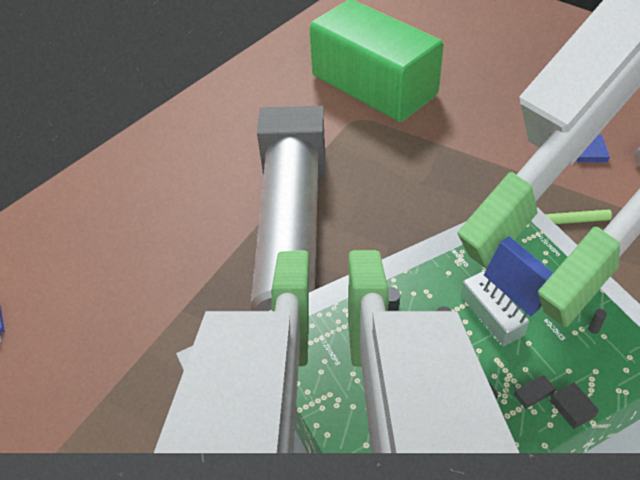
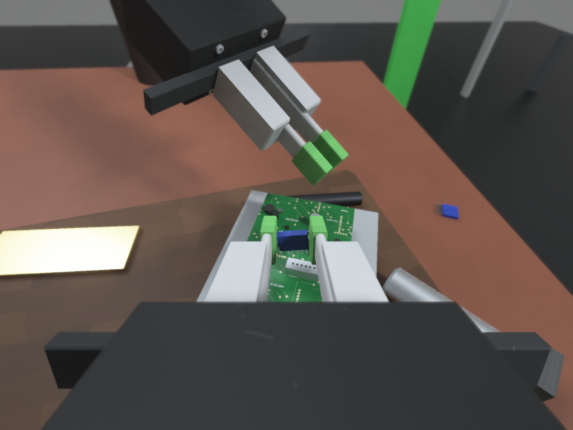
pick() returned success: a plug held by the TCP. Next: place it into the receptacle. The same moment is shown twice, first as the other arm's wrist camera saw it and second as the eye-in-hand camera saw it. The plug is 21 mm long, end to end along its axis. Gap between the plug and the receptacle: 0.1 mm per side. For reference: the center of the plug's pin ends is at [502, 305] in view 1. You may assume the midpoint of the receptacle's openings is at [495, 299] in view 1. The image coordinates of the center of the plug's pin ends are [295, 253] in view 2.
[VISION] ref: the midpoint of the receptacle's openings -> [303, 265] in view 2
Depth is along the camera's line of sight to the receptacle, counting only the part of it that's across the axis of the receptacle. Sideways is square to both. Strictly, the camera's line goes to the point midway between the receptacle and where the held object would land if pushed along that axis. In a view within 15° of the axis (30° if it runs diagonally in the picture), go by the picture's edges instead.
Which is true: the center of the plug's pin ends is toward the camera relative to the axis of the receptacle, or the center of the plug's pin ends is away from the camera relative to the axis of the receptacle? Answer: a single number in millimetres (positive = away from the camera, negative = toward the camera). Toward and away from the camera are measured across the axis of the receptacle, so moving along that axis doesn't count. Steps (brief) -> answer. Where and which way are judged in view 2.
View 2: leading end at [295, 253], receptacle at [303, 265]
View 1: leading end at [502, 305], receptacle at [495, 299]
Let g be the gap along the axis, d the offset away from view 2's camera, and s the offset to the right in view 2
s ≈ -5.0 mm
In view 2 it looks 6.2 mm out along the axis: 0.56 g + 0.83 d + 0.02 s = 6.2
In view 1 it looks -1.1 mm out along the axis: 0.61 g - 0.66 d + 0.44 s = -1.1
Solving: g = 5.8 mm, d = 3.7 mm
=> 3.7

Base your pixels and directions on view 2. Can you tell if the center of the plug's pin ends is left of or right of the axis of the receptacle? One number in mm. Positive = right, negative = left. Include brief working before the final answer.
Leading end at [295, 253], receptacle at [303, 265]
Gap along the axis ≈ 5.9 mm
Pushed straight in, it lands at [295, 259]
Its miss has a component of 8.7 px left
Scale that way ≈ 1.72 px/mm
Offset = 8.7 / 1.72 = 5.1 mm
=> -5.1

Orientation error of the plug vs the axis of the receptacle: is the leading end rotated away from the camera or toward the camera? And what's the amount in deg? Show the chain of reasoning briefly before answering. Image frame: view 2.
Leading end at [295, 253]
20 mm back along its center line: [292, 234]
If it were straight, that would be at [297, 230]
The difference has a component of 3.2 px toward the camera
At about 1.47 px/mm, that's 3.2 / 1.47 = 2.2 mm
Its rear end leans asin(2.2 / 20) = 6° that way, so its leading end points away from the camera
=> Away, 6°

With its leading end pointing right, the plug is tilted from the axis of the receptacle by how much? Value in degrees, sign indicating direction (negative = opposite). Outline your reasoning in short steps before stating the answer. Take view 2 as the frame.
Leading end at [295, 253]
20 mm back along its center line: [292, 234]
If it were straight, that would be at [297, 230]
The difference has a component of 5.0 px left
At about 1.91 px/mm, that's 5.0 / 1.91 = 2.6 mm
Its rear end leans asin(2.6 / 20) = 7° that way, so its leading end points right
=> 7

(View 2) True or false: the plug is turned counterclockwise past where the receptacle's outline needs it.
True

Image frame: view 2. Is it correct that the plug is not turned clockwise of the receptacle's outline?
Yes
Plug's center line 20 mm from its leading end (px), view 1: [529, 261]
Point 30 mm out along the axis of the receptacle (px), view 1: [513, 228]
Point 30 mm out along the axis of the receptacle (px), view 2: [307, 232]
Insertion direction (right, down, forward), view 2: [-0.03, 0.70, 0.72]
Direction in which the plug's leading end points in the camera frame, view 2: [0.11, 0.62, 0.77]
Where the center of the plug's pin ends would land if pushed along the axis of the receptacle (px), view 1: [499, 318]
